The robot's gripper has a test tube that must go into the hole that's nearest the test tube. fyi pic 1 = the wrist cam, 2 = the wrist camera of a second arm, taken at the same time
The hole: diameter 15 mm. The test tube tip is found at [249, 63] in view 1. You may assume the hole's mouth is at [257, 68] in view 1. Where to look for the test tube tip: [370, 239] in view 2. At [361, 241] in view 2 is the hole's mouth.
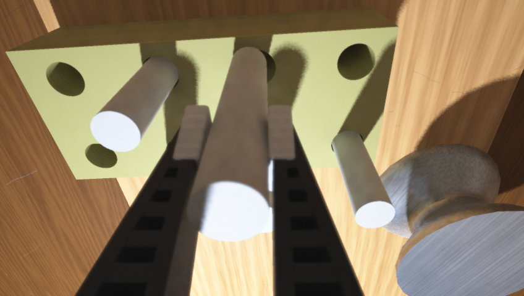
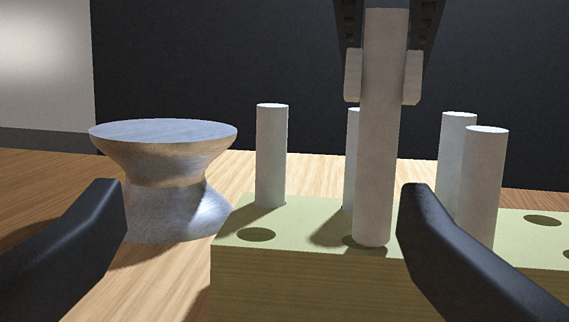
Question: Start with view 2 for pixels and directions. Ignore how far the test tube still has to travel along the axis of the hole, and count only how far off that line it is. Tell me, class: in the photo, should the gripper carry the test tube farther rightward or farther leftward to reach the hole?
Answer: It should carry it farther leftward.
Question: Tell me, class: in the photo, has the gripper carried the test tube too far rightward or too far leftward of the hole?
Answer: It has carried it too far rightward.
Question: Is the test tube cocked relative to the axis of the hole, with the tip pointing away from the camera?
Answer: yes
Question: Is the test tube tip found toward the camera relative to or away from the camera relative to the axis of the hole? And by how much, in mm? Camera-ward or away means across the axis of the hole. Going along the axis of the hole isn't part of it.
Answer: toward, 3 mm
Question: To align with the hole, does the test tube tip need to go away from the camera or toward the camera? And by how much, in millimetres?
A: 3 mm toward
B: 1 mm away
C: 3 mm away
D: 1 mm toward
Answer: C
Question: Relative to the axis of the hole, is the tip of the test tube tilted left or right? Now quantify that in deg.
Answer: 0 deg
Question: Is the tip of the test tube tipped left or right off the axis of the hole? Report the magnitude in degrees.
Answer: 0 deg
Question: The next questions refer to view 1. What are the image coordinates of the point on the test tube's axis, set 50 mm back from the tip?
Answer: [240, 126]
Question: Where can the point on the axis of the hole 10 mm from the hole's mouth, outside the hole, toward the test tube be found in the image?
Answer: [256, 78]
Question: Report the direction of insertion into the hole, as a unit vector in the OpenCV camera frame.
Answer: [0.00, -0.57, 0.82]
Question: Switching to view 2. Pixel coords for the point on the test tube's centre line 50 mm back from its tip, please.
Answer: [380, 102]
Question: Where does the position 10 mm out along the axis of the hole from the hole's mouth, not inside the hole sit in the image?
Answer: [363, 216]
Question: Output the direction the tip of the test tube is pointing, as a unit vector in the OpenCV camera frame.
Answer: [-0.02, 0.97, 0.26]
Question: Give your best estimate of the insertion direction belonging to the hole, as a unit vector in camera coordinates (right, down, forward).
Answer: [-0.03, 0.97, 0.22]
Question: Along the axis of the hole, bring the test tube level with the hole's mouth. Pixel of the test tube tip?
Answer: [370, 245]
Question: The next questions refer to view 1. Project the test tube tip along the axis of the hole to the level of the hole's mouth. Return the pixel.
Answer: [249, 61]
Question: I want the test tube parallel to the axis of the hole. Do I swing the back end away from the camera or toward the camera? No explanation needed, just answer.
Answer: away
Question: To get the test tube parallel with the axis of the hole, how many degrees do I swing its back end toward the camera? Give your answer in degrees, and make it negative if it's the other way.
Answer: -2
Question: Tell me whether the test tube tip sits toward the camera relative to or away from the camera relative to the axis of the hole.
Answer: toward
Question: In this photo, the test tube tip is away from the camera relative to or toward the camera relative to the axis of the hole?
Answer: toward
